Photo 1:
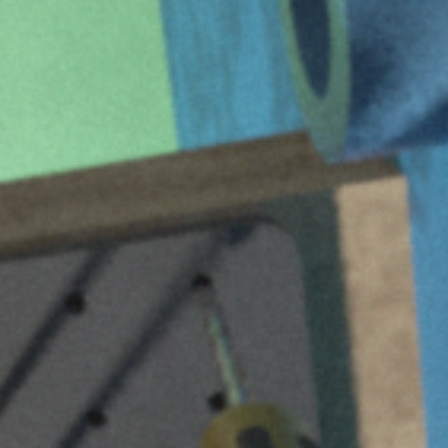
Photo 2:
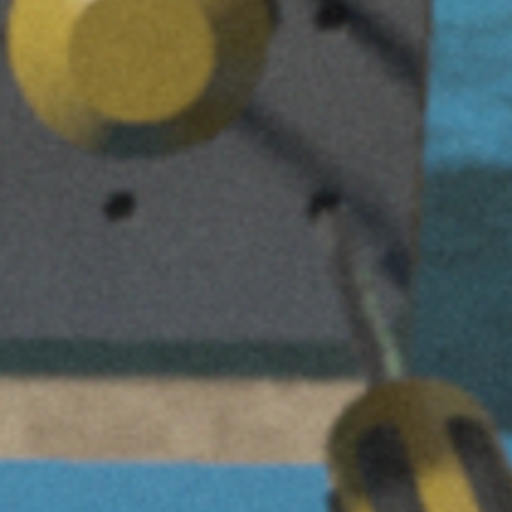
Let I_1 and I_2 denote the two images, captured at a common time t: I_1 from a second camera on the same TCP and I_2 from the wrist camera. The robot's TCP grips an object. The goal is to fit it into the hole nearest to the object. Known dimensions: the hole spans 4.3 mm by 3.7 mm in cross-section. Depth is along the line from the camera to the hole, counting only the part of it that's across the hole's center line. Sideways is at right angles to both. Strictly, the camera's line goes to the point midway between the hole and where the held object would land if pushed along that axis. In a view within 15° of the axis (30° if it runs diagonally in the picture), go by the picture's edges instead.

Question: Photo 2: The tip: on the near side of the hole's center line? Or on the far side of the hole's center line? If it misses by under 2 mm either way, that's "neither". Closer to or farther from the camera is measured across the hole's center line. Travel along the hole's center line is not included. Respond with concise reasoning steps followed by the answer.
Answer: Photo 2: tip at x=332, y=222, hole at x=326, y=209
Photo 1: tip at x=205, y=294, hole at x=203, y=284
Let g be the gap along the axis, d the offset away from photo 2's camera, and s the offset to the right in photo 2
s ≈ 0.1 mm
In photo 2 it looks 1.5 mm out along the axis: 0.36 g + 0.93 d = 1.5
In photo 1 it looks 1.6 mm out along the axis: 0.36 g - 0.18 d - 0.91 s = 1.6
Solving: g = 4.6 mm, d = -0.2 mm
Answer: neither
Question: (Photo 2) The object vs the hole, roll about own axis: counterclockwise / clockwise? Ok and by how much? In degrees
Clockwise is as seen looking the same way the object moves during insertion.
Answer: Hard to tell from this view: somewhere between 6° clockwise and 30° counterclockwise. I'd look again from closer, or from another side.
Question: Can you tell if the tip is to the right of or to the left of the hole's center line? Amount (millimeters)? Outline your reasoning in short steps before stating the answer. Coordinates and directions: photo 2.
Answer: Tip at x=332, y=222, hole at x=326, y=209
Gap along the axis ≈ 4.6 mm
Pushed straight in, it lands at x=326, y=207
Its miss has a component of 1.3 px right
Scale that way ≈ 9.44 px/mm
Offset = 1.3 / 9.44 = 0.1 mm
Answer: right, 0.1 mm
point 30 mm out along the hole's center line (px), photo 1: x=227, y=358
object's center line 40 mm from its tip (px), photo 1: x=241, y=405
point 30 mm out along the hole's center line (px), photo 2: x=365, y=319
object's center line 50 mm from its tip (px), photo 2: x=407, y=442
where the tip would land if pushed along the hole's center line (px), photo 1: x=202, y=284
